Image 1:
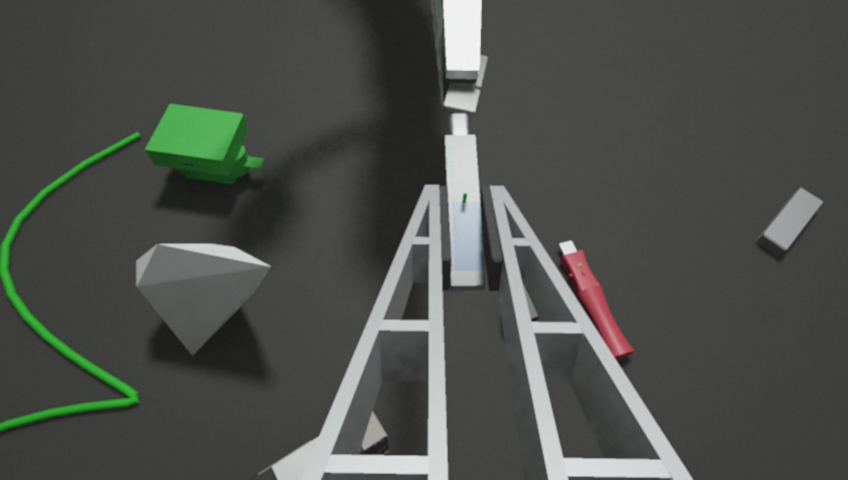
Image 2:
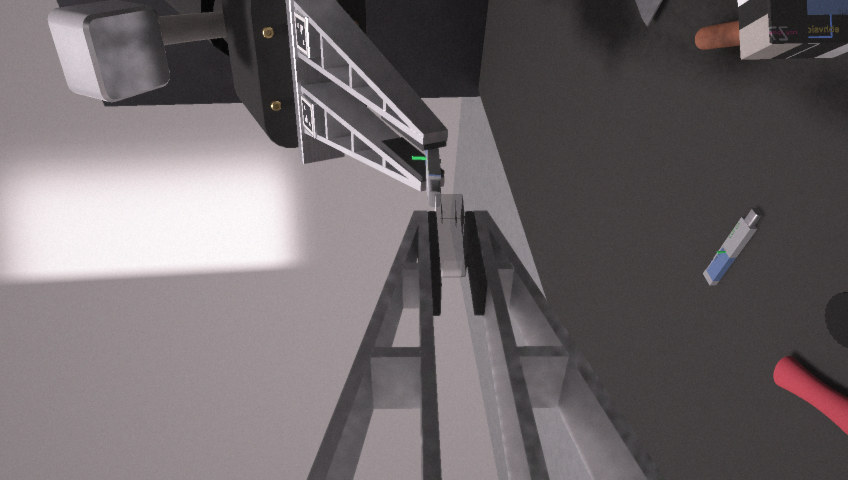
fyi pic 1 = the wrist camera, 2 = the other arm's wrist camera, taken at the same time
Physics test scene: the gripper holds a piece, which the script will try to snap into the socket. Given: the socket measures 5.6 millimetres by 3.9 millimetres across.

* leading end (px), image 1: [458, 117]
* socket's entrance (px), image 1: [457, 117]
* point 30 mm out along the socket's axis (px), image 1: [436, 202]
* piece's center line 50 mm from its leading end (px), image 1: [467, 278]
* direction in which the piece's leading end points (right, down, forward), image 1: [-0.02, -0.90, 0.43]
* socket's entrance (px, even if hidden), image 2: [448, 205]
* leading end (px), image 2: [434, 199]
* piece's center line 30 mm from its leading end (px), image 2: [432, 157]
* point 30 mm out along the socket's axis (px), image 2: [443, 142]
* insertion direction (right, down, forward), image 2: [0.02, 0.72, -0.70]
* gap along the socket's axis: 0.29 cm
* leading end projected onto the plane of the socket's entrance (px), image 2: [435, 206]
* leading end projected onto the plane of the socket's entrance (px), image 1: [460, 109]
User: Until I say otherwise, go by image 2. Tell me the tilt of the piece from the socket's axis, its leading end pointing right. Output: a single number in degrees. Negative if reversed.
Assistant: 1
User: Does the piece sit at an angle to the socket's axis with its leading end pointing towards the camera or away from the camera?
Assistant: towards
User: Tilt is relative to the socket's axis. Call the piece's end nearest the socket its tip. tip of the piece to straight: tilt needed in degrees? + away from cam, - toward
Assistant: +14°
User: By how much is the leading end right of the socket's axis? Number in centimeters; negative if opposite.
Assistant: -0.37
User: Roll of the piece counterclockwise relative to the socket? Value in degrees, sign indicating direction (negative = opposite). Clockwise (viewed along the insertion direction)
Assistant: 2
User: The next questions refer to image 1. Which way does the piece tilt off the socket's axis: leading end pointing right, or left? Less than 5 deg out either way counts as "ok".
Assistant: left
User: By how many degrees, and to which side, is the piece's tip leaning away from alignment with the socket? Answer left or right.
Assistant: 14 degrees, left
